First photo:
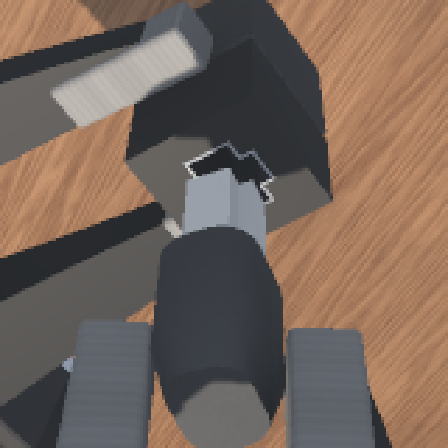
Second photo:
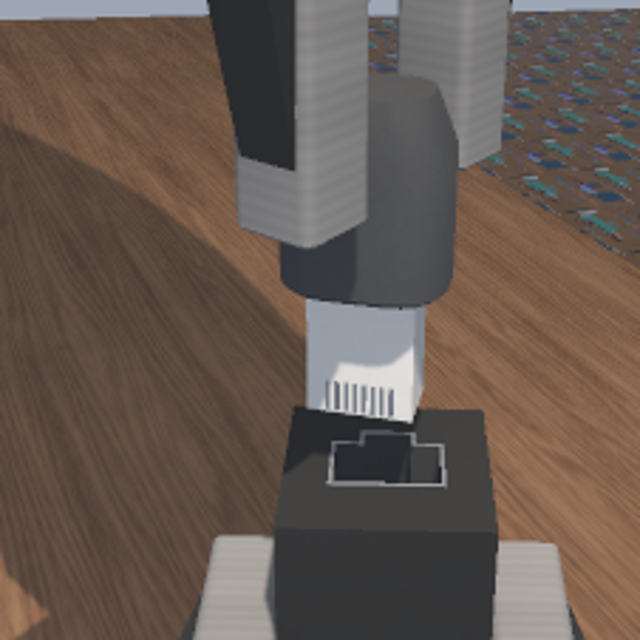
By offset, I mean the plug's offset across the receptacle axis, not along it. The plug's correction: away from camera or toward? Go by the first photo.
Away from the camera.

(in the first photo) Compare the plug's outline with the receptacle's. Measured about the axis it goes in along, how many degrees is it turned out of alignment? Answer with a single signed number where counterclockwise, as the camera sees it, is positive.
-12 degrees

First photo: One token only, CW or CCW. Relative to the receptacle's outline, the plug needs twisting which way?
CCW

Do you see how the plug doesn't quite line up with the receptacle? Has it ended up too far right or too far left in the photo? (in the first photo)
It's ended up too far left.
